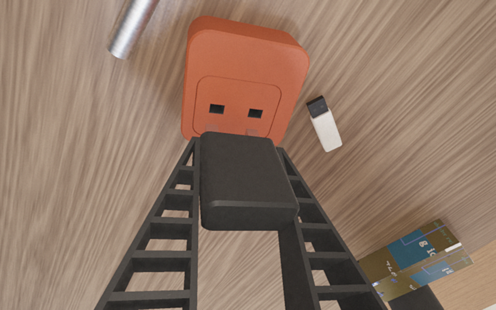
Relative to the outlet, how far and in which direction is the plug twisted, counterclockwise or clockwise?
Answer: It's twisted 2° clockwise.
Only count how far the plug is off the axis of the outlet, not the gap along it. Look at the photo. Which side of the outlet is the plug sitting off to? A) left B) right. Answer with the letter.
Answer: A
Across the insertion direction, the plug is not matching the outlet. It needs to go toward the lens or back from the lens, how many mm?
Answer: Toward the lens, 3.5 mm.
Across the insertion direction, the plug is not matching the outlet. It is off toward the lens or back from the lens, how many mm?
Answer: Back from the lens, 3.5 mm.
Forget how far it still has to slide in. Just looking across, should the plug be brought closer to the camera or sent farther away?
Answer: closer
